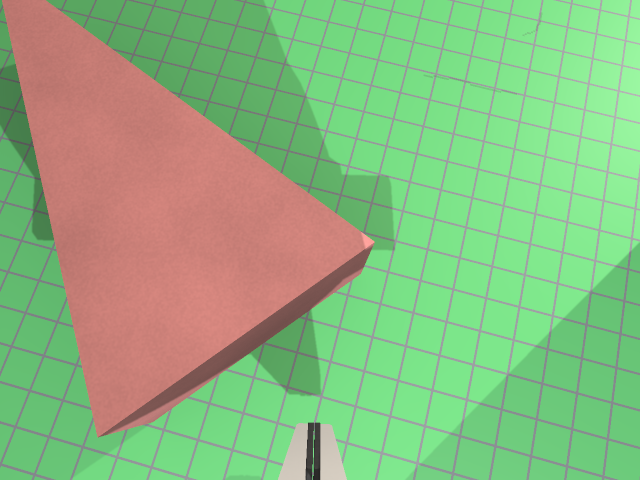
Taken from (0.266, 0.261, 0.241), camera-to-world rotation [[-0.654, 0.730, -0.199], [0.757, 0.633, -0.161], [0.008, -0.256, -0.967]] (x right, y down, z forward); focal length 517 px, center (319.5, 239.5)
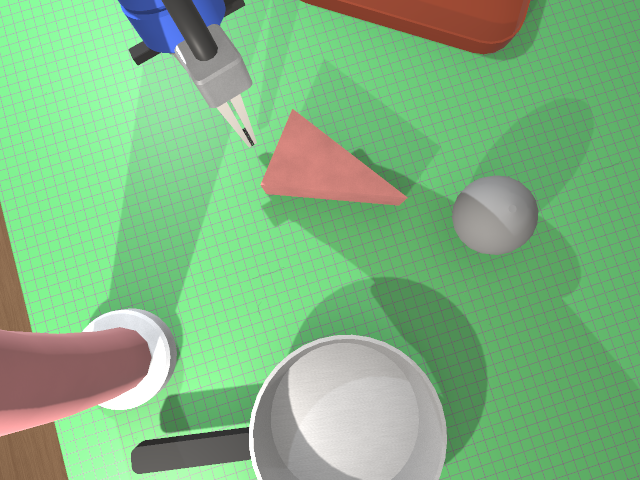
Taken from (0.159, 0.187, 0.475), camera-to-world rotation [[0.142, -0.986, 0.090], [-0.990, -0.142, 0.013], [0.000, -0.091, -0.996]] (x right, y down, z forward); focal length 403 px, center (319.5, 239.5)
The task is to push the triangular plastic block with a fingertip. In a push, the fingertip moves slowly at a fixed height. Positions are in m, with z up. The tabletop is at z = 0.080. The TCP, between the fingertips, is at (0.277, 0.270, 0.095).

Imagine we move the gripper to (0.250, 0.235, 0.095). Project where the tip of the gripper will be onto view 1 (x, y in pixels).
(282, 274)

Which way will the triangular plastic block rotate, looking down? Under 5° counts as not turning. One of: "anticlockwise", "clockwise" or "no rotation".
anticlockwise
